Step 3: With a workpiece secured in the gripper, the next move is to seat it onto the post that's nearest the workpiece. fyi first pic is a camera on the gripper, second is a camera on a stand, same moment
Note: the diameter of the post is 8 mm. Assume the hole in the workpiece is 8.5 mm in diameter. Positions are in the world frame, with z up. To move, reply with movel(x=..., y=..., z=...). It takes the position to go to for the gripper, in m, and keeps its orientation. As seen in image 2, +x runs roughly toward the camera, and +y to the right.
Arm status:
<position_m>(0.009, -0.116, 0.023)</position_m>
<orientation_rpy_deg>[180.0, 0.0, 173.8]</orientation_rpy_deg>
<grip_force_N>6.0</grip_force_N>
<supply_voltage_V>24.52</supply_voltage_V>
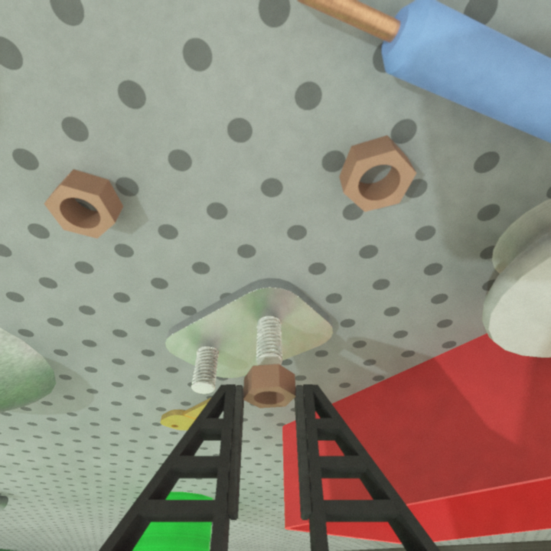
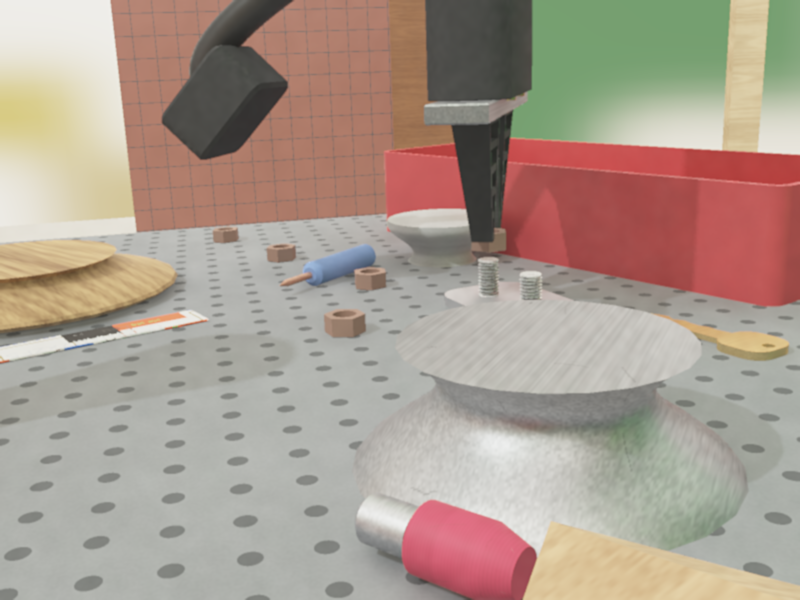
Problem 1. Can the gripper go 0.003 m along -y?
movel(x=0.009, y=-0.119, z=0.023)
